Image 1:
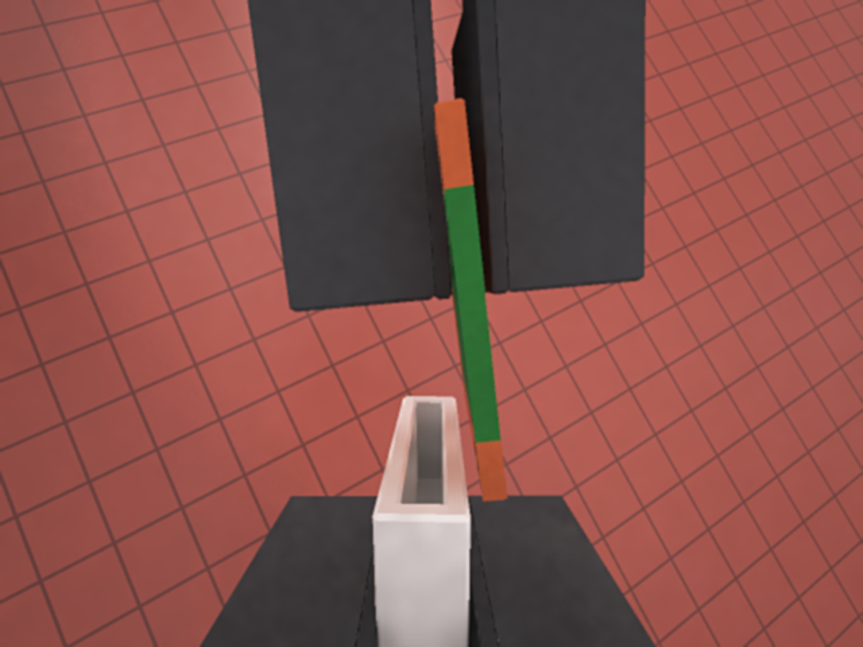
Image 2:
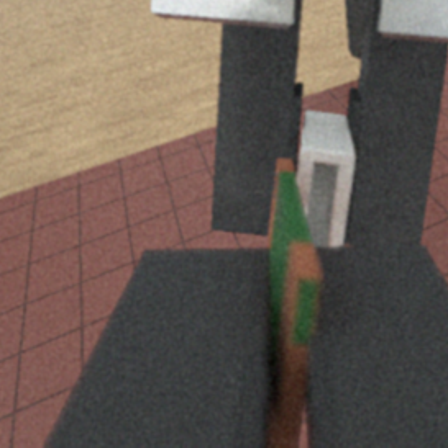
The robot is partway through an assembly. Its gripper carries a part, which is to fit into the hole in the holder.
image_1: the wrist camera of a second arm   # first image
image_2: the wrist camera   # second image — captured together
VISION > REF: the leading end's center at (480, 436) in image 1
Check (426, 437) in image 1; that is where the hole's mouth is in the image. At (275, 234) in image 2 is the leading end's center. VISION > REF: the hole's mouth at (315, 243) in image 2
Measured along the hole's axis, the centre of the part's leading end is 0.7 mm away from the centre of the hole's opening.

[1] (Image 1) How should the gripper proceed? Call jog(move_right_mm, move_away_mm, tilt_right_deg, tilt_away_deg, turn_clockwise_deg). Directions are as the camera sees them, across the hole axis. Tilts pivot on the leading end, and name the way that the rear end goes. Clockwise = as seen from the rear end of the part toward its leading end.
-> jog(-6.4, 0.8, 7, 3, 0)

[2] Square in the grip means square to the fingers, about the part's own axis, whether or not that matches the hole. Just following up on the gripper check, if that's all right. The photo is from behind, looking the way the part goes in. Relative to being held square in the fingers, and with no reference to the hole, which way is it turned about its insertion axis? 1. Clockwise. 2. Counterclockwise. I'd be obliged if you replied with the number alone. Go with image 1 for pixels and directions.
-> 1

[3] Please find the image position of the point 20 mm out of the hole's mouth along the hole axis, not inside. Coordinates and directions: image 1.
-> (425, 268)

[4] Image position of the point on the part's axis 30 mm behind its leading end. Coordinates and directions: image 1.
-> (448, 163)

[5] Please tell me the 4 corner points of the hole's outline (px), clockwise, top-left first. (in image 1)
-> (416, 400), (441, 400), (443, 502), (400, 501)

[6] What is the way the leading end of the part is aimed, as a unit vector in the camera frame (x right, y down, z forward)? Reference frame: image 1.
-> [0.14, 0.97, 0.21]

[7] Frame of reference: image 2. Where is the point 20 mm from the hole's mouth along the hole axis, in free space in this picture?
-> (314, 334)

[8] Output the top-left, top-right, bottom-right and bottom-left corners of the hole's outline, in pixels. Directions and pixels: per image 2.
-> (313, 162), (339, 166), (317, 321), (293, 317)

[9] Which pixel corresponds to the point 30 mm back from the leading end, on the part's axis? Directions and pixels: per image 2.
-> (290, 387)

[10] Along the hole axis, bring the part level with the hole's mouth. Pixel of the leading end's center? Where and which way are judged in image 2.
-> (275, 231)

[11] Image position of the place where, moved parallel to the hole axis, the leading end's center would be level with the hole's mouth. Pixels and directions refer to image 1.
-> (480, 442)
